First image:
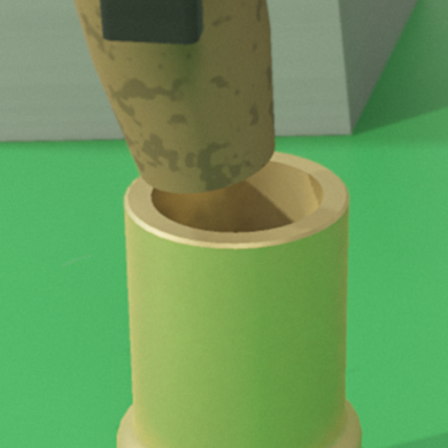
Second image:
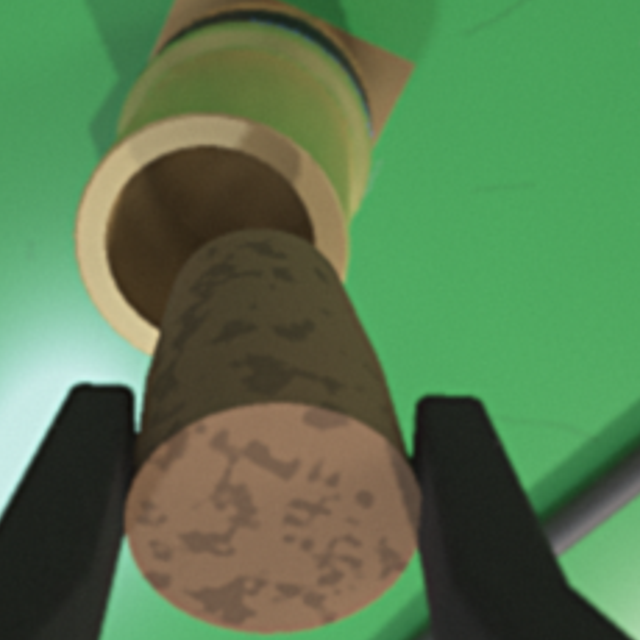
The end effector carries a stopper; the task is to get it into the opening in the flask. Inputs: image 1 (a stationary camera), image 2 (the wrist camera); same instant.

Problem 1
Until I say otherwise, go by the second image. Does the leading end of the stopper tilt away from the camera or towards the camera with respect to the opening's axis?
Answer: Towards

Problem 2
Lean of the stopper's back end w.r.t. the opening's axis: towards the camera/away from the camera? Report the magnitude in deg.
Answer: 7° away

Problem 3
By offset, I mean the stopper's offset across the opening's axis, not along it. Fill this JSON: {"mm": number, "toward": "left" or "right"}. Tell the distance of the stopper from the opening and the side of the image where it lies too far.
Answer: {"mm": 6.2, "toward": "right"}

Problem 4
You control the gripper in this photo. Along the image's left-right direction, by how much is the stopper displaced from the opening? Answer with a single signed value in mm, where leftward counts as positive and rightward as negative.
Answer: -6.2 mm

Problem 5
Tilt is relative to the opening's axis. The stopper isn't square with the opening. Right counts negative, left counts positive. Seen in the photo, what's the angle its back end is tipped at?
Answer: -9°

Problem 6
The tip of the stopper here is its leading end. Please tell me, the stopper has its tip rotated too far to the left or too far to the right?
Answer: Too far to the left.

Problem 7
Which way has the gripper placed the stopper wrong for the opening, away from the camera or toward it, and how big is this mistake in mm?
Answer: Away from the camera, 1.5 mm.

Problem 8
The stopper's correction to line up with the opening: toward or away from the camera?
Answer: Toward
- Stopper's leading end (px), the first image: [207, 155]
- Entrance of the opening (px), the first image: [237, 193]
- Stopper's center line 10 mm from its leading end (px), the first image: [191, 85]
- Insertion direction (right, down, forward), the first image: [-0.03, 0.92, 0.40]
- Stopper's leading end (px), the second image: [257, 305]
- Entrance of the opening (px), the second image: [209, 248]
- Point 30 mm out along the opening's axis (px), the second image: [166, 373]
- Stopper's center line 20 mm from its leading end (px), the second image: [266, 429]
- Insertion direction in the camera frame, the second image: [0.11, -0.34, 0.93]
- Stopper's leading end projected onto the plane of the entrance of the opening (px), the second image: [263, 277]
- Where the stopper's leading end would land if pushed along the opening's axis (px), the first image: [208, 212]

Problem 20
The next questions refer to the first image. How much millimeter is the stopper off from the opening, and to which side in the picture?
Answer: 3.7 mm to the left

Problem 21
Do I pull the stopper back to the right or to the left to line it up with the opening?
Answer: right
